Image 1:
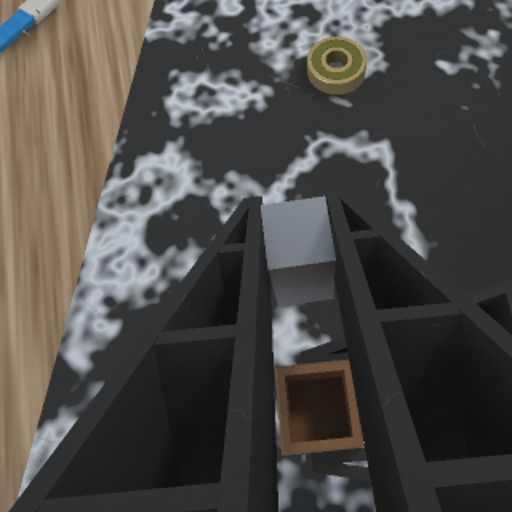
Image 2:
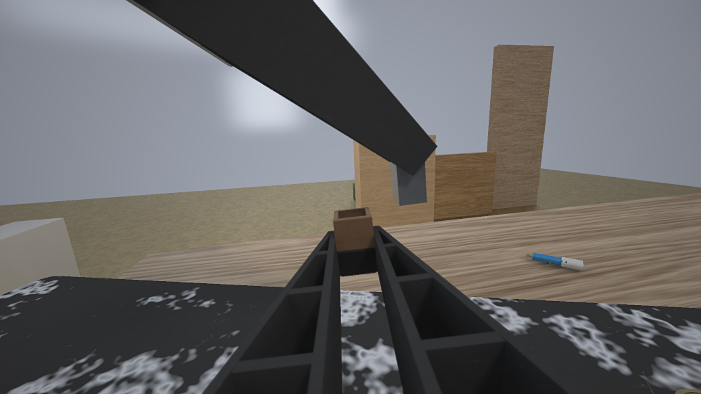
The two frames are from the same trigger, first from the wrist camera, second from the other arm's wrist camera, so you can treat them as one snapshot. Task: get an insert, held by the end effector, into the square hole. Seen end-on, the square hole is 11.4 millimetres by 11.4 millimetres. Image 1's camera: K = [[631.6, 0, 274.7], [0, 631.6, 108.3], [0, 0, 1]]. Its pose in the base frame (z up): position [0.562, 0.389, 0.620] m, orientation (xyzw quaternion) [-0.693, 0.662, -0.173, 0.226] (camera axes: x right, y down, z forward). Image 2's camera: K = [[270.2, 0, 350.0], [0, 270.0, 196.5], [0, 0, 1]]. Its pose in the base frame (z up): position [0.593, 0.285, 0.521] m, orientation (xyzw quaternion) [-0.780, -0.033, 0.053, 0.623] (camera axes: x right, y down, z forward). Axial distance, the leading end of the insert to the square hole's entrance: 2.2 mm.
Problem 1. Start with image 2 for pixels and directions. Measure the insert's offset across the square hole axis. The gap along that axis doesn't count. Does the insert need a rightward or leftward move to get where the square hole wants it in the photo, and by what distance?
Leftward, 23.7 mm

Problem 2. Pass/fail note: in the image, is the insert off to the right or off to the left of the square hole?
Off to the right

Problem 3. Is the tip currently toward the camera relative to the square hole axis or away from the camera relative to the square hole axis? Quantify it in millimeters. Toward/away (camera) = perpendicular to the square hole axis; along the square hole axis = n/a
3.1 mm away

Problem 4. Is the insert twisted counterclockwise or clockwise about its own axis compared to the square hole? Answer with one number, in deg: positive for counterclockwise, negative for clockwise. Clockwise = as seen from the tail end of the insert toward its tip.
2
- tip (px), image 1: [301, 275]
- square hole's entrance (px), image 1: [317, 405]
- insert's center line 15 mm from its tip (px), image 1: [299, 254]
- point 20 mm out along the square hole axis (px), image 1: [317, 396]
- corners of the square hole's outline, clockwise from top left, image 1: [284, 375], [344, 369], [352, 437], [290, 443]
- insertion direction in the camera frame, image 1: [0.06, 0.48, 0.87]
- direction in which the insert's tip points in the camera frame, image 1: [0.06, 0.48, 0.87]
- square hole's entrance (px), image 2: [351, 213]
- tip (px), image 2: [409, 201]
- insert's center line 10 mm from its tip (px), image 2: [407, 176]
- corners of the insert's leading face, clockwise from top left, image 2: [393, 199], [418, 196], [427, 202], [399, 205]
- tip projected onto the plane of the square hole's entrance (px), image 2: [409, 206]
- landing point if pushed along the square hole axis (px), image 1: [302, 277]

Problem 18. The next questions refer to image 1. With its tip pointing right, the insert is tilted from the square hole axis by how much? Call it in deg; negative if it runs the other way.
0
